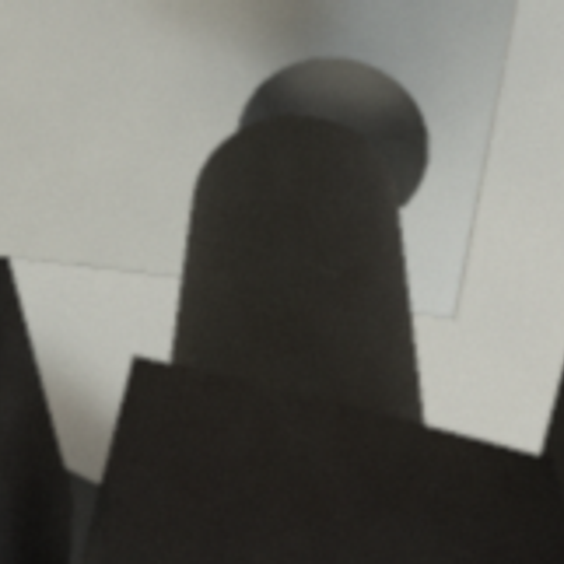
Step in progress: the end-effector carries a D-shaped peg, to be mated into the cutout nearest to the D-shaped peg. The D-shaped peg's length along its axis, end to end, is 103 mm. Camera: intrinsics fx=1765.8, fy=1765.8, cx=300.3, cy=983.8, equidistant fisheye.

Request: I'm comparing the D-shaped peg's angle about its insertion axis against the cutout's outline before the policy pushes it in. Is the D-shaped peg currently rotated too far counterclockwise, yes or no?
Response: No.
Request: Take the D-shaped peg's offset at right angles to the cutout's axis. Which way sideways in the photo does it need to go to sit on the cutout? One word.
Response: right
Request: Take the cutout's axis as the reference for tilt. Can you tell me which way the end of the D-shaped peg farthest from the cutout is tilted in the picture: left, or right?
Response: Right
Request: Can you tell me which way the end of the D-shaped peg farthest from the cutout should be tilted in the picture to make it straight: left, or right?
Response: Left
